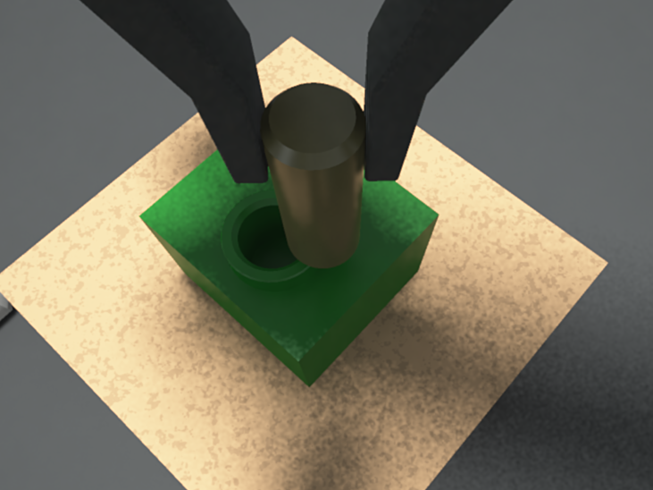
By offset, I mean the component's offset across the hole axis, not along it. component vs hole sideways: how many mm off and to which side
14 mm, right
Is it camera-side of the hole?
Yes.
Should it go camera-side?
No.
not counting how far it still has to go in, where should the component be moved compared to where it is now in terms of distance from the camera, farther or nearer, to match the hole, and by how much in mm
farther, 5 mm
